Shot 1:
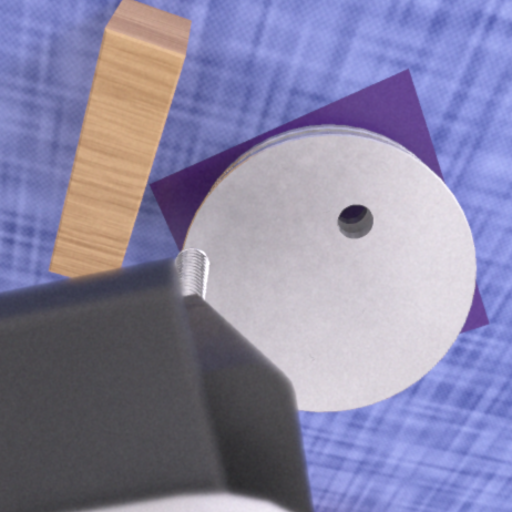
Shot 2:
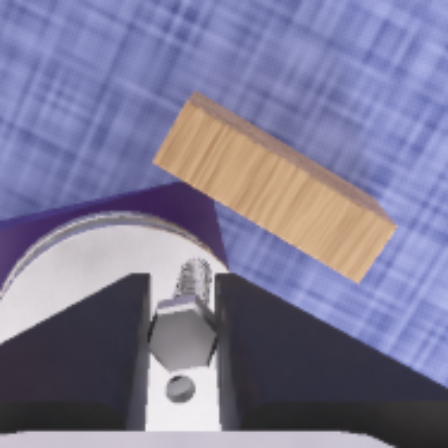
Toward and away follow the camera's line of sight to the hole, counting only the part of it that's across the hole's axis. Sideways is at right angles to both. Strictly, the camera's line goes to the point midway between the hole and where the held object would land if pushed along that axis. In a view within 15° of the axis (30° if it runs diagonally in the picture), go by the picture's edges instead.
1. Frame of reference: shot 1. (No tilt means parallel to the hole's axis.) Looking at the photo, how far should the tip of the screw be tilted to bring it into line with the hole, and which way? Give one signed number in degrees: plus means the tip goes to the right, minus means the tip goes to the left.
3°
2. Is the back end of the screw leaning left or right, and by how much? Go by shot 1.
Right, 3°
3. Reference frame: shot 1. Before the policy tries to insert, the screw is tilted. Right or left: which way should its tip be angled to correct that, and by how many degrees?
Right, 3 degrees
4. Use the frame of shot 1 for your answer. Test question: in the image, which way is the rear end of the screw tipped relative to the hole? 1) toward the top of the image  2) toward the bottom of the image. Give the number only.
2
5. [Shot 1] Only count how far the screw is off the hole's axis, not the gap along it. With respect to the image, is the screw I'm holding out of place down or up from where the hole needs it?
down
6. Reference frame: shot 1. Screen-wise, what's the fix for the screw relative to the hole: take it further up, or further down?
Take it further up on the screen.
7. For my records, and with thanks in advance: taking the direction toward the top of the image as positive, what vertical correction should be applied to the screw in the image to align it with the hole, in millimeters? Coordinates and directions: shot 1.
+6.5 mm
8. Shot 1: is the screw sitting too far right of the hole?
no
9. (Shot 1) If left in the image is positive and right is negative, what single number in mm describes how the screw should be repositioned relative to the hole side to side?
-37.2 mm
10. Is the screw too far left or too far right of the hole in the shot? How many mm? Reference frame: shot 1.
Left, 37.2 mm
